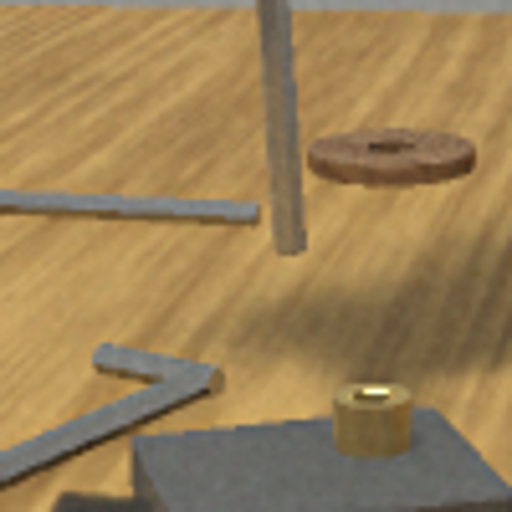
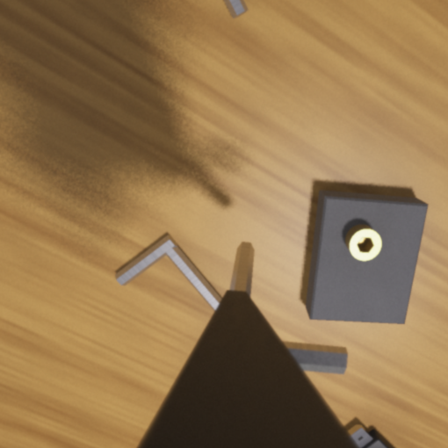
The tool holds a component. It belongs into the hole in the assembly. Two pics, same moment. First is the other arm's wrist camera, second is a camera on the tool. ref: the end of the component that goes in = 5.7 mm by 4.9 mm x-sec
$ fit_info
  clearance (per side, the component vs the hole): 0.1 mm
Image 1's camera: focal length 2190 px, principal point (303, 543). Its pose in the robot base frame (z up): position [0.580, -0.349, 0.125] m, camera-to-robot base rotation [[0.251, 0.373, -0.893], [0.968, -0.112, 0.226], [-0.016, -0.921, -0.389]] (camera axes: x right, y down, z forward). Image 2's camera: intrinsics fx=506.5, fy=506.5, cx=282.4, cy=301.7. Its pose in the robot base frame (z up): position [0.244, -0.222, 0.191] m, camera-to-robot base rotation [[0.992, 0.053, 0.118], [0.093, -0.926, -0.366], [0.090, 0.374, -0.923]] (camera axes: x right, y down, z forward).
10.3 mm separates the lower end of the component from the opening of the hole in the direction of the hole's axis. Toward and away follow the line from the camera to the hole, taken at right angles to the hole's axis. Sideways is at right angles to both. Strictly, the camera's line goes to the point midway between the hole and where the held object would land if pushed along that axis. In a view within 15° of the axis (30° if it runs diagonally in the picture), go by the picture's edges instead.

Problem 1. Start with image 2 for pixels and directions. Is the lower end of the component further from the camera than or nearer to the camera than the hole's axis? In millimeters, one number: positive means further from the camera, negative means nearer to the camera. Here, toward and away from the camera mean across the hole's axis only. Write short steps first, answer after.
Image 2: leading end at (245, 248), hole at (365, 245)
Image 1: leading end at (290, 252), hole at (372, 395)
Let g be the gap along the axis, d the offset away from image 2's camera, and s the offset to the right in image 2
s ≈ -36.5 mm
In image 2 it looks -24.6 mm out along the axis: 0.36 g + 0.9 d + 0.26 s = -24.6
In image 1 it looks 22.8 mm out along the axis: 0.95 g - 0.24 d - 0.22 s = 22.8
Solving: g = 10.3 mm, d = -20.9 mm
Final answer: -20.9
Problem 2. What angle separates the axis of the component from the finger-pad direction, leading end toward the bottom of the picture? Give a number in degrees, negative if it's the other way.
-2
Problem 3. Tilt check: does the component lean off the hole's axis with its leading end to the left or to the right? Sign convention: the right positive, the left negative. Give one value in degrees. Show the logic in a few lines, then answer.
Leading end at (245, 248)
30 mm back along its center line: (241, 283)
If it were straight, that would be at (248, 279)
The difference has a component of 8.0 px to the left
At about 3.69 px/mm, that's 8.0 / 3.69 = 2.2 mm
Its tail end leans asin(2.2 / 30) = 4° that way, so its leading end points to the right
Final answer: 4
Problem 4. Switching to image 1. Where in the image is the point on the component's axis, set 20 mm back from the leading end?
(281, 126)
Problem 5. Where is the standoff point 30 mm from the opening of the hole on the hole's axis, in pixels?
(371, 190)
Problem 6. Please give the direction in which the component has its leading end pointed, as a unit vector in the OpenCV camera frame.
[0.07, 0.94, 0.34]
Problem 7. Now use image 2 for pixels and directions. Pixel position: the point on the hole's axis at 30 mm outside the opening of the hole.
(389, 272)
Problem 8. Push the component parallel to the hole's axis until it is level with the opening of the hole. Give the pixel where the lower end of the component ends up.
(245, 240)
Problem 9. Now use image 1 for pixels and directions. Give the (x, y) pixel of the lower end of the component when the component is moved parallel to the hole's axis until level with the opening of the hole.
(291, 314)
